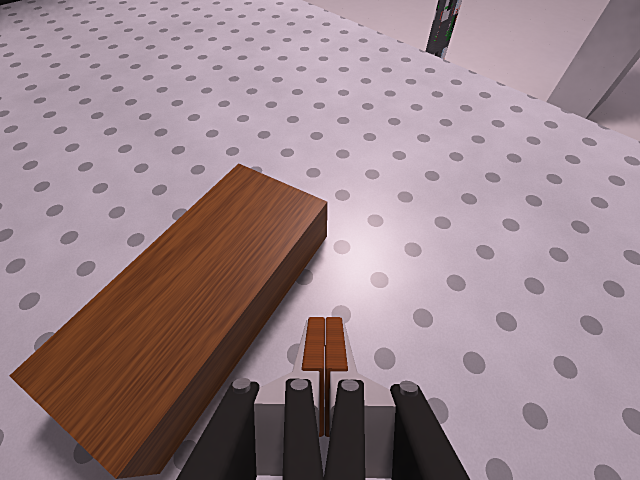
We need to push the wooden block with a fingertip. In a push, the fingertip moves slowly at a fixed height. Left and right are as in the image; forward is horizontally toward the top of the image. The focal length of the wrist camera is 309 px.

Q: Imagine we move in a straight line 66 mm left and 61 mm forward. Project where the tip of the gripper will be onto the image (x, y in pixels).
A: (199, 226)

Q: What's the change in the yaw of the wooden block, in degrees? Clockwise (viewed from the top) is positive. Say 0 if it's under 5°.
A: -29
